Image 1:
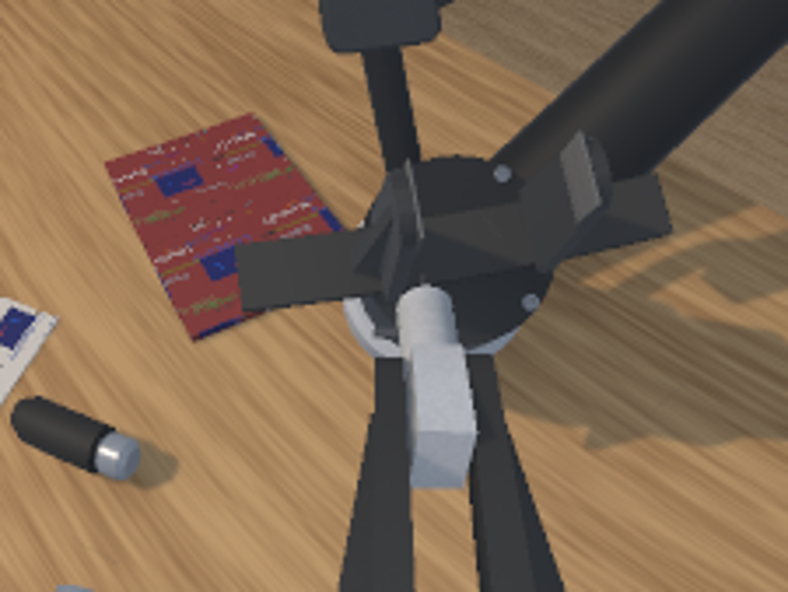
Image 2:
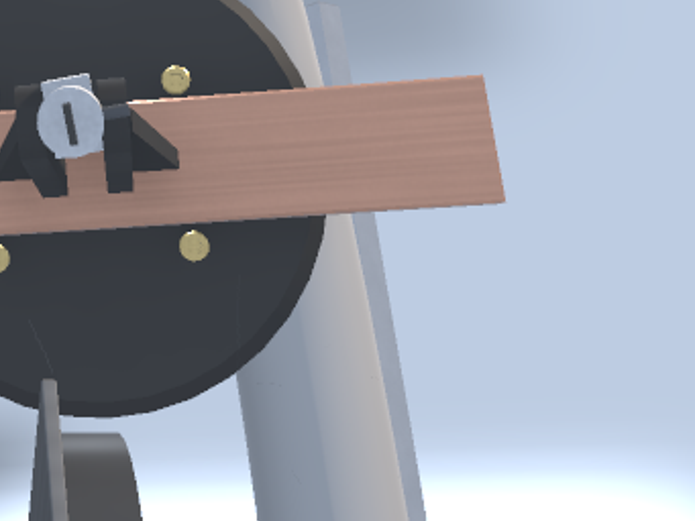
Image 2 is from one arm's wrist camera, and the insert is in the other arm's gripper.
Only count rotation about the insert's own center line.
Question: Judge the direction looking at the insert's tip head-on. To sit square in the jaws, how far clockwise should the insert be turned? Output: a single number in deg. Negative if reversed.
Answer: 6
